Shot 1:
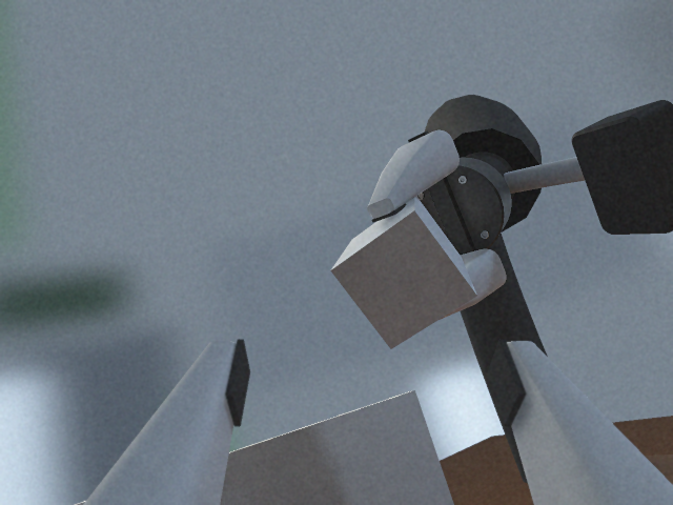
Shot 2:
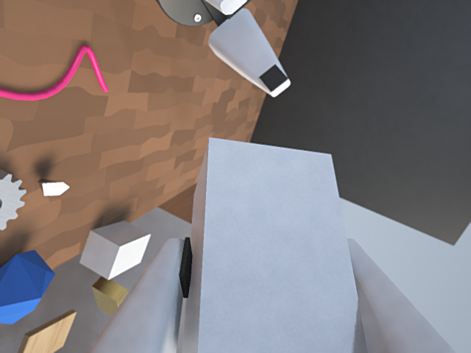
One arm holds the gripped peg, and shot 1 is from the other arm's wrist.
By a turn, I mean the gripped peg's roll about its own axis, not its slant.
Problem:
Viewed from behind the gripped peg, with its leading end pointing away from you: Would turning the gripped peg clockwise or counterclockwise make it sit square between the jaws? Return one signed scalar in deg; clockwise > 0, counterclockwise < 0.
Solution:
-13

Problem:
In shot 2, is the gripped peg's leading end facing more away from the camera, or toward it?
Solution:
away

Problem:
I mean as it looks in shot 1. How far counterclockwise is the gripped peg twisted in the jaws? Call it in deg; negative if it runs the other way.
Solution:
13
